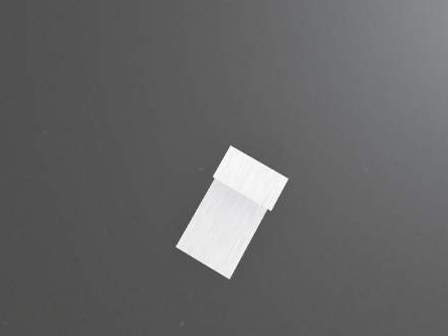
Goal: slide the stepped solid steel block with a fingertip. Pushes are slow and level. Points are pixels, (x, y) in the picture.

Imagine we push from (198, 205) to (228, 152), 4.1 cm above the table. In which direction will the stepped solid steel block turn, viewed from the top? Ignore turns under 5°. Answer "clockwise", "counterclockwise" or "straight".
clockwise

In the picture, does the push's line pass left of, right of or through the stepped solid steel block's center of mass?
Left of it

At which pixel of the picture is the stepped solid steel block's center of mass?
(238, 197)

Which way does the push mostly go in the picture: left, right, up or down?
up
